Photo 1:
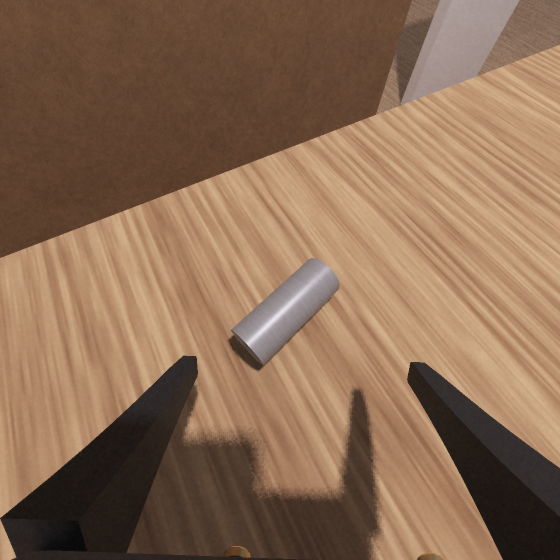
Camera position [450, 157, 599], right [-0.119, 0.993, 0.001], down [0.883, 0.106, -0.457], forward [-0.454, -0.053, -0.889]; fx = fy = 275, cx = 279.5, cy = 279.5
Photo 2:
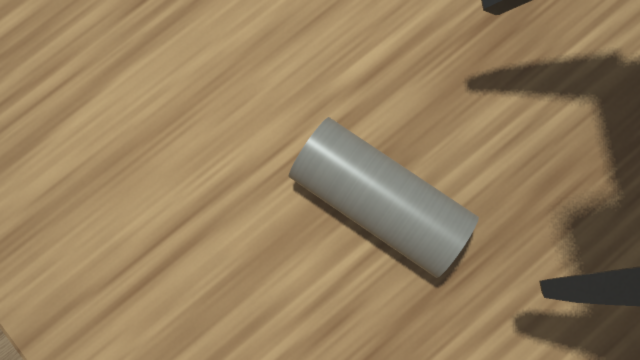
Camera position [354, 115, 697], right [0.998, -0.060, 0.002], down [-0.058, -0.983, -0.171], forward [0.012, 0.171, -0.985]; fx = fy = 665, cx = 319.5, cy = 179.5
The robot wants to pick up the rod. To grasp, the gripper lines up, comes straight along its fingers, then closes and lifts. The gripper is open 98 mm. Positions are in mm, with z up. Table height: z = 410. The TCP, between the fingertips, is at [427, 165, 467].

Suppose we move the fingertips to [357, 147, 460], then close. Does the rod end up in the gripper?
No
